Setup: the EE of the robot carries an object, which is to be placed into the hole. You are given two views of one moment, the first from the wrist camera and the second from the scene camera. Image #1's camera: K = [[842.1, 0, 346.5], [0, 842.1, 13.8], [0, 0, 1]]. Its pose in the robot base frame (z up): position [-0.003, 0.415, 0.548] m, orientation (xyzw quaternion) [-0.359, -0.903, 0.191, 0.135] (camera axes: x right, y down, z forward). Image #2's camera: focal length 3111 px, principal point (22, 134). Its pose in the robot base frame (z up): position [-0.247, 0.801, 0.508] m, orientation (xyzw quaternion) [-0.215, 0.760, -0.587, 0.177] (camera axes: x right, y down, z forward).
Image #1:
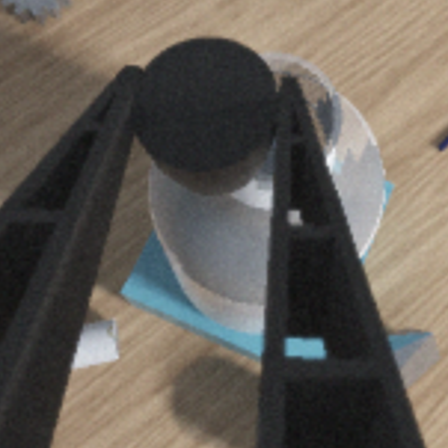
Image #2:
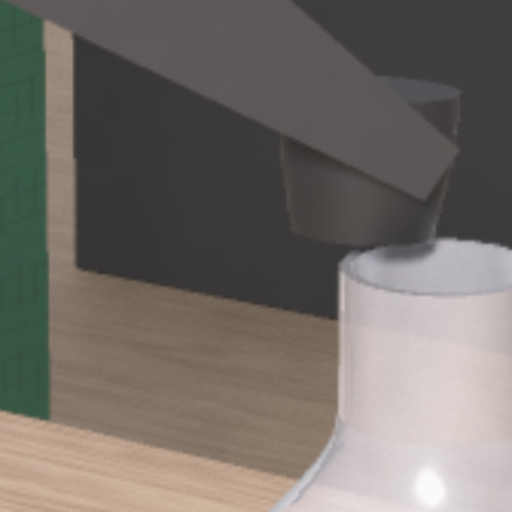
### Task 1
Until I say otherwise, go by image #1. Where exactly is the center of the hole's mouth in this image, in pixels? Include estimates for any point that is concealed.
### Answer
(274, 115)
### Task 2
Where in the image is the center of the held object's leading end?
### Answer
(216, 145)
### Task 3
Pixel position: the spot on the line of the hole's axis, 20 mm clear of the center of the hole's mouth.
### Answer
(276, 82)
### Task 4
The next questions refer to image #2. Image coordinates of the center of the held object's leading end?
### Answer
(362, 231)
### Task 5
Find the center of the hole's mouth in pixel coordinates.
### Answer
(439, 267)
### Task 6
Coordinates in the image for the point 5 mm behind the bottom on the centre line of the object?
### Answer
(363, 201)
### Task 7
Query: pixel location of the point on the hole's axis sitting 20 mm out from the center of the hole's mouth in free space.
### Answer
(441, 143)
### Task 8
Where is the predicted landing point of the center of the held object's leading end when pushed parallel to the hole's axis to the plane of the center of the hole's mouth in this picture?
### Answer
(362, 250)
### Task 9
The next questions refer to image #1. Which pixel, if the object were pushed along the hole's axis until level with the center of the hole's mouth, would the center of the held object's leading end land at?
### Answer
(217, 150)
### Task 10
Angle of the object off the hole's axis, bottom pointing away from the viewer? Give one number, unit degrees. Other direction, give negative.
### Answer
-4
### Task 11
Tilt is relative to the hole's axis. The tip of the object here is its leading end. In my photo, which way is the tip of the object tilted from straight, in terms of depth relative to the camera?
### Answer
Toward the camera
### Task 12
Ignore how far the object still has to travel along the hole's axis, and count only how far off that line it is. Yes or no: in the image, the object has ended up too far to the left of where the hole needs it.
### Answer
Yes
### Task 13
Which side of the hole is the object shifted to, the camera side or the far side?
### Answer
The camera side, 7.9 mm.
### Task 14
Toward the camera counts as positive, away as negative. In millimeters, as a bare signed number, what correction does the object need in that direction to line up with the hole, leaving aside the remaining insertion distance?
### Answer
-7.9
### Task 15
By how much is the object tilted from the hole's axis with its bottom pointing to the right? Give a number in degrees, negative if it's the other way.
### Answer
4
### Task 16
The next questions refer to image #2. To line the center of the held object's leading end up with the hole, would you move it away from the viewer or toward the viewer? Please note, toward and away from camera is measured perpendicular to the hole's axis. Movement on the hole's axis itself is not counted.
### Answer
toward
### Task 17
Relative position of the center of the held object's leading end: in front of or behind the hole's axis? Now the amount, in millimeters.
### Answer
8.5 mm behind
